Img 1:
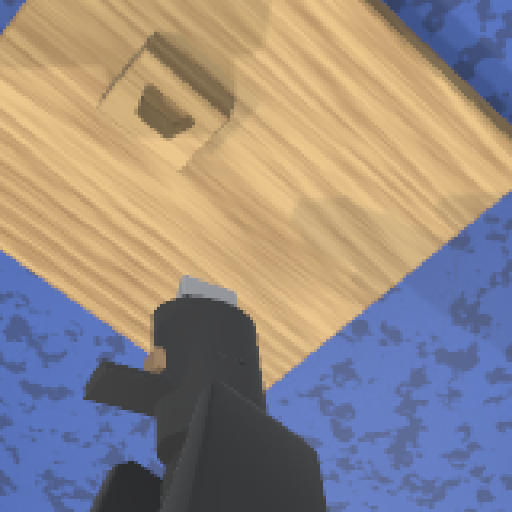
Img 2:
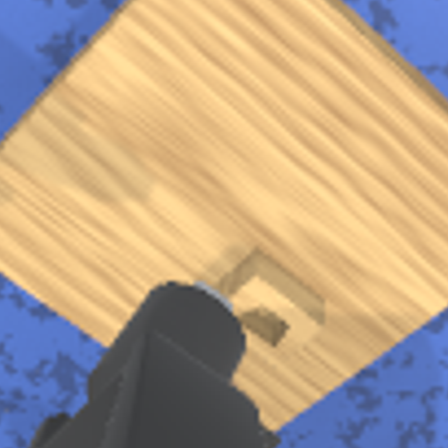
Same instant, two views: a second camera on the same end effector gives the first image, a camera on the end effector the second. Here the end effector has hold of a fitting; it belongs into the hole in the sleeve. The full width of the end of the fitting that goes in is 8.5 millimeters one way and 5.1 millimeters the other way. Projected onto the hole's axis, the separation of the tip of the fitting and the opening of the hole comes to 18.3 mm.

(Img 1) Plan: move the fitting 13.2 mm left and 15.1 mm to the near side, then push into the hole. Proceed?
Not yet. Tilt the fitting's rear end 14° left and 6° to the near side, pivoting on its tip. Turn it 11° clockwise, as seen from its rear end. Then make that move, and push it straight in.
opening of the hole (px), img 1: (162, 114)
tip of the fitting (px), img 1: (202, 294)
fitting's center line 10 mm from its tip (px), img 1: (206, 347)
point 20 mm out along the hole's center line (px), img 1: (134, 180)
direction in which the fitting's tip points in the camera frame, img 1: [-0.12, -0.71, 0.69]
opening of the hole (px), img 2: (265, 324)
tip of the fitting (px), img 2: (208, 303)
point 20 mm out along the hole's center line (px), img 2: (259, 411)
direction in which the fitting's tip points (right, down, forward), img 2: [0.26, -0.40, 0.88]
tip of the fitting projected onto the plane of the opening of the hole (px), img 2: (218, 228)
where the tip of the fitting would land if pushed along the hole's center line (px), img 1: (219, 226)
